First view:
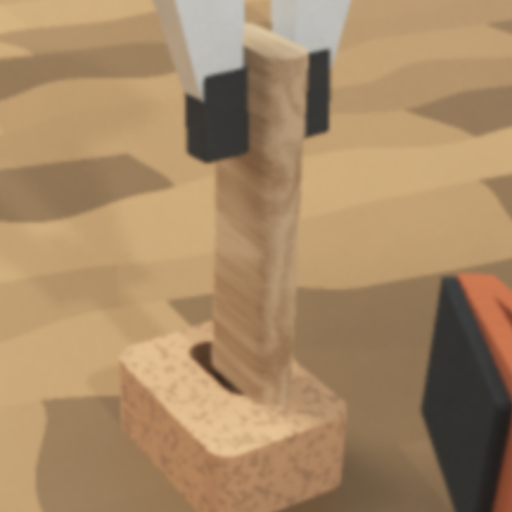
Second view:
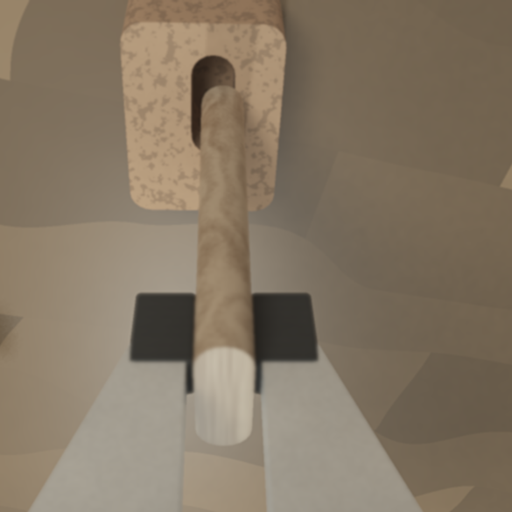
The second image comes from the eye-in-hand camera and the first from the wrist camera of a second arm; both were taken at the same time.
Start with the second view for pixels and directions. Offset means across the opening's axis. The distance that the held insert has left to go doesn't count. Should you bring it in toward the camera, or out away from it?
In toward the camera
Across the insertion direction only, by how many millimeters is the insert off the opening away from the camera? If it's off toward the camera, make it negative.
+6.1 mm
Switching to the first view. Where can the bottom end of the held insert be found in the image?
(250, 378)
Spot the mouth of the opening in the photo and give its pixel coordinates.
(225, 367)
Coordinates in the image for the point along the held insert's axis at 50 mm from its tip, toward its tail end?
(257, 152)
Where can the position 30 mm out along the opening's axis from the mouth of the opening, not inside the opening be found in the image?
(228, 239)
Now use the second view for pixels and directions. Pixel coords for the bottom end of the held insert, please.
(222, 133)
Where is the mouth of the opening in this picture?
(212, 106)
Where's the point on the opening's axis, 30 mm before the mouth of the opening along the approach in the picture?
(211, 194)
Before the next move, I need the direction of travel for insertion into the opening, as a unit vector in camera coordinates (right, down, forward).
[0.00, -0.69, 0.72]
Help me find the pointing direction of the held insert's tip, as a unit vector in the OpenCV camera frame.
[0.00, -0.69, 0.72]
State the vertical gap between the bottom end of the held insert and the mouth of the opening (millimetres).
0.2 mm
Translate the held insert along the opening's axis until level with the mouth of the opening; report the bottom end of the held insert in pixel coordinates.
(222, 133)
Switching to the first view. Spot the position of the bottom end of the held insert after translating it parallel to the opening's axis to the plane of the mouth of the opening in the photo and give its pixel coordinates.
(250, 379)
